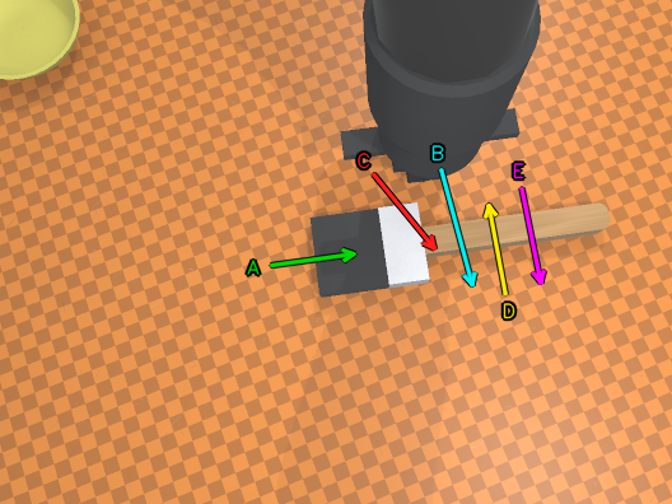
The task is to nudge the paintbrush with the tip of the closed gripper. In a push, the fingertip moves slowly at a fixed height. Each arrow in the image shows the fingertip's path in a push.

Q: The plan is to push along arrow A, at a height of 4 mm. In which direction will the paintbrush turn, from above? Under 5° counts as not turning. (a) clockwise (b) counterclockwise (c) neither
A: c
